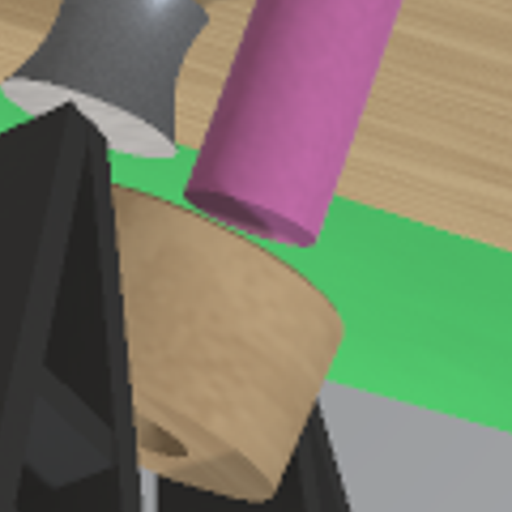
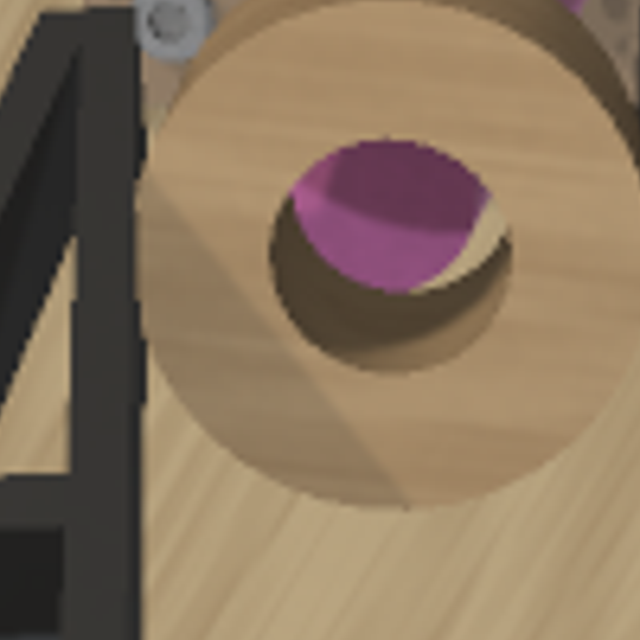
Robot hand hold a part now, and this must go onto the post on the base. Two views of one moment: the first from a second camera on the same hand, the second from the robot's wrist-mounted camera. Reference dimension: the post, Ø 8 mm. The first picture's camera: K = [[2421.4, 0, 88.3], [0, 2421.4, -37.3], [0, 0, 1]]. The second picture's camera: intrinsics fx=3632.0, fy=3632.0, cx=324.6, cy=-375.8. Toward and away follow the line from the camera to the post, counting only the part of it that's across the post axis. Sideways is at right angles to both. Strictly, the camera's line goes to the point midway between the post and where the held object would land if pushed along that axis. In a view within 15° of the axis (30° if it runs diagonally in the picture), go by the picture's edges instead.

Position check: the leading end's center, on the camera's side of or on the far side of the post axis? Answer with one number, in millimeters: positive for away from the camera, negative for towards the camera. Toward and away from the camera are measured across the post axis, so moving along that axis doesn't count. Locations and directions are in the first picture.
-0.2

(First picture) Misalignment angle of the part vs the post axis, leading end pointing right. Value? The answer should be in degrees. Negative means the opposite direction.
5

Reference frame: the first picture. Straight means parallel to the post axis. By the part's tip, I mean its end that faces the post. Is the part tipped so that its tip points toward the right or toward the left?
Its tip points toward the right.

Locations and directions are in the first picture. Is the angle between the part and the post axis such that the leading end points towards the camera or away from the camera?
away
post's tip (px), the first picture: (249, 218)
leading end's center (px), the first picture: (190, 260)
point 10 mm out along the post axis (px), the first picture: (188, 384)
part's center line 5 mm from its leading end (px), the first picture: (153, 339)
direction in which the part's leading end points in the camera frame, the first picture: [0.43, -0.83, 0.35]
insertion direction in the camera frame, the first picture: [0.36, -0.89, 0.28]
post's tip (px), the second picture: (377, 195)
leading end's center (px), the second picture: (403, 182)
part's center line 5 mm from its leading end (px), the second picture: (397, 218)
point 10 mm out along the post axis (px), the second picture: (332, 271)
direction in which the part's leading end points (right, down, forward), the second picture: [0.07, -0.12, 0.99]
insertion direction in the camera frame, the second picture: [0.18, -0.13, 0.98]
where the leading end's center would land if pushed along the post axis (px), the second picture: (417, 157)
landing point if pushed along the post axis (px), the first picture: (212, 203)
